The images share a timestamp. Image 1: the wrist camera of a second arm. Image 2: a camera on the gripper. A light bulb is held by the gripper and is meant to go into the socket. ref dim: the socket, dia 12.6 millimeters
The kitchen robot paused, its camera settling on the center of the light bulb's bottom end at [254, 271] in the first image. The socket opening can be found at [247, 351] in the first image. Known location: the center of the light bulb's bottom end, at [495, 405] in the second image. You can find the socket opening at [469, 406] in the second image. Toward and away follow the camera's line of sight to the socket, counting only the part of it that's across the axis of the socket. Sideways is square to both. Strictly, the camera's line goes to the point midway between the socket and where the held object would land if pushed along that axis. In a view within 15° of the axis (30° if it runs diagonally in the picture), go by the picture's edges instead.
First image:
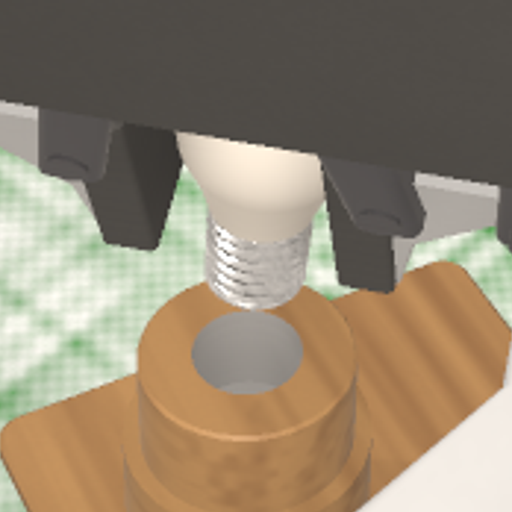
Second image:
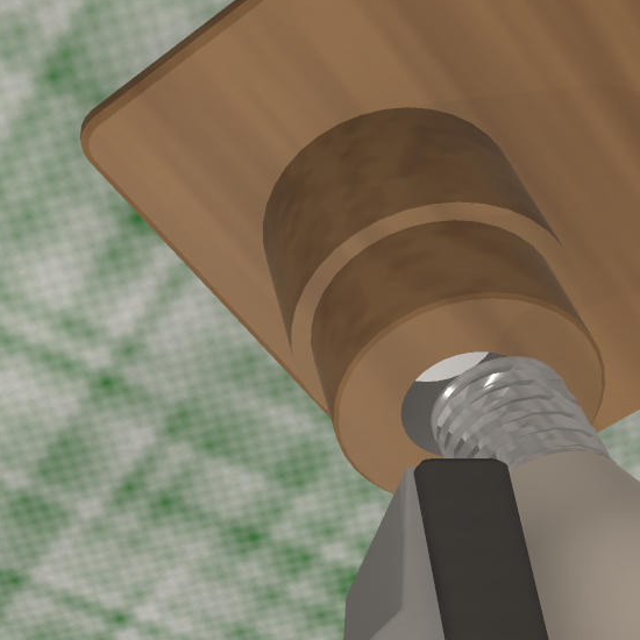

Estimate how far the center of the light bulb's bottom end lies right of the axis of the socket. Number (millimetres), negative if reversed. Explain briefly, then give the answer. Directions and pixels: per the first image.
Leading end at [254, 271], socket at [247, 351]
Gap along the axis ≈ 7.0 mm
Pushed straight in, it lands at [254, 314]
Its miss has a component of 7.7 px right
Scale that way ≈ 8.78 px/mm
Offset = 7.7 / 8.78 = 0.9 mm
Answer: 0.9
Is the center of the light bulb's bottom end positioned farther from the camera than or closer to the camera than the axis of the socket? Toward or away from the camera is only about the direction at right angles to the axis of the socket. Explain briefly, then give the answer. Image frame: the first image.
The first image: leading end at [254, 271], socket at [247, 351]
The second image: leading end at [495, 405], socket at [469, 406]
Let g be the gap along the axis, d the offset away from the first image's camera, and s the offset to the right in the first image
s ≈ 0.9 mm
In the first image it looks 8.9 mm out along the axis: 0.67 g + 0.74 d = 8.9
In the second image it looks 0.7 mm out along the axis: 0.67 g - 0.73 d + 0.16 s = 0.7
Solving: g = 7.0 mm, d = 5.7 mm
Answer: farther
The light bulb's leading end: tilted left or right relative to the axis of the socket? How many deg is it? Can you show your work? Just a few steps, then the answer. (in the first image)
Leading end at [254, 271]
20 mm back along its center line: [267, 150]
If it were straight, that would be at [254, 140]
The difference has a component of 13.0 px right
At about 9.28 px/mm, that's 13.0 / 9.28 = 1.4 mm
Its back end leans asin(1.4 / 20) = 4° that way, so its leading end points left
Answer: 4 deg left
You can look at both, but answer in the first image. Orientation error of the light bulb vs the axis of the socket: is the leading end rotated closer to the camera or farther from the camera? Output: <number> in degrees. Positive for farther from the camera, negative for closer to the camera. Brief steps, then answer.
If it were straight, the light bulb would be seen about 44° from end-on
It's seen about 40° from end-on
Its back end leans 44 - 40 = 4° closer to the camera, so its leading end points farther from the camera
Answer: 4
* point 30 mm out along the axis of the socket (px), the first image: [246, 155]
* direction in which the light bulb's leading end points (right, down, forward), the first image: [-0.12, 0.77, 0.63]
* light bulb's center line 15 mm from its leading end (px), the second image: [566, 534]
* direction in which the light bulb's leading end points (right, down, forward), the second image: [-0.09, -0.60, 0.79]
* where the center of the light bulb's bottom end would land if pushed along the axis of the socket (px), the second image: [473, 357]
